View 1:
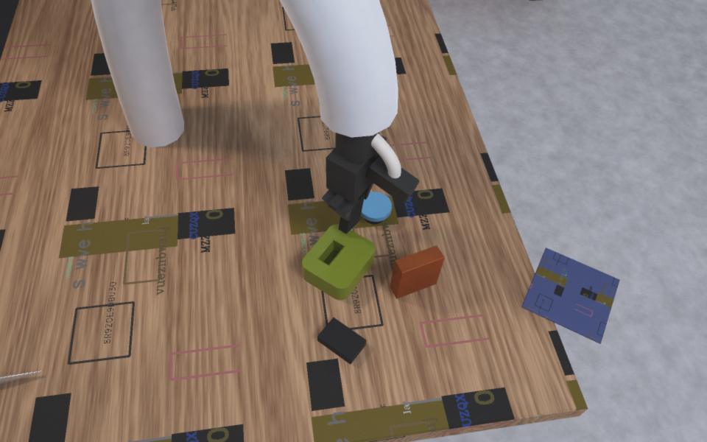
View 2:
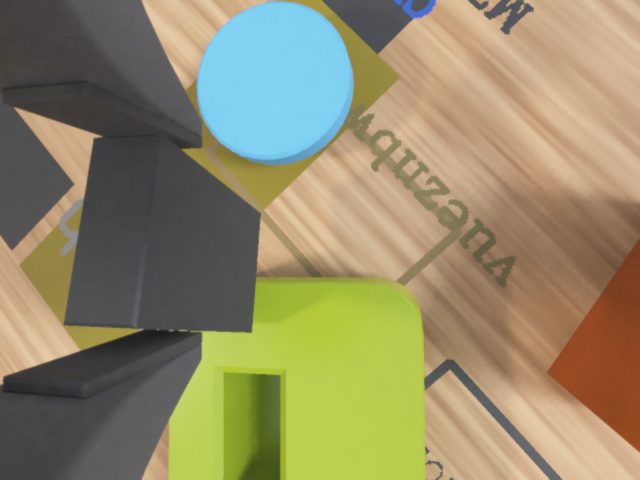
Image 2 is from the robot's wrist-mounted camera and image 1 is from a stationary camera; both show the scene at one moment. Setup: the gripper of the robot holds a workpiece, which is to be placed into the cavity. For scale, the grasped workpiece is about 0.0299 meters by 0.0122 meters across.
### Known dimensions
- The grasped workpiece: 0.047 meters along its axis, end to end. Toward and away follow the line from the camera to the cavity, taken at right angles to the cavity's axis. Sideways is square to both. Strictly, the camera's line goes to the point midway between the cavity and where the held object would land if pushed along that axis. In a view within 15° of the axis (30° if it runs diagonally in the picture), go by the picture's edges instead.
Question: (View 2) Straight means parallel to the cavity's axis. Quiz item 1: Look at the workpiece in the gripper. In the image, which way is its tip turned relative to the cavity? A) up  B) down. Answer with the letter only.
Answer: B
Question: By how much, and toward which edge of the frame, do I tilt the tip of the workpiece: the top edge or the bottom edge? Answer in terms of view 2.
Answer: 9° toward the top edge
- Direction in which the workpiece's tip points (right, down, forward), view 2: [0.21, 0.21, 0.95]
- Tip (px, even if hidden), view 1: x=349, y=225
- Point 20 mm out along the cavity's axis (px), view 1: x=331, y=242
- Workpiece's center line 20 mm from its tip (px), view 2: x=197, y=257
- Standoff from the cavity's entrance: 2.6 mm
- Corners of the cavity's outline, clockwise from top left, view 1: x=333, y=239, x=344, y=245, x=328, y=264, x=318, y=257
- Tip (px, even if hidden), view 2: x=234, y=271
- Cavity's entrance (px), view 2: x=248, y=442
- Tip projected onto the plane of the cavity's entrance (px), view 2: x=238, y=271
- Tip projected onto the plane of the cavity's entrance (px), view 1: x=348, y=226
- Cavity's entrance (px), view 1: x=331, y=251
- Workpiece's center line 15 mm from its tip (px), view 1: x=350, y=216
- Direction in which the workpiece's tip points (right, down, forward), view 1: [-0.13, 0.70, 0.70]
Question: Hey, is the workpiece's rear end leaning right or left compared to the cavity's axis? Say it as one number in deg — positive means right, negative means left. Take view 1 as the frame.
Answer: 5
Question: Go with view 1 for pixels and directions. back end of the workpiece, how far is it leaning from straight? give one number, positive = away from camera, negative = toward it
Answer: +8°
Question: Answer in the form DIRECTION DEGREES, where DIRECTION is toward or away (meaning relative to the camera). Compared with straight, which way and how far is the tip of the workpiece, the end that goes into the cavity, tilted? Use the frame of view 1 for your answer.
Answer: toward 8
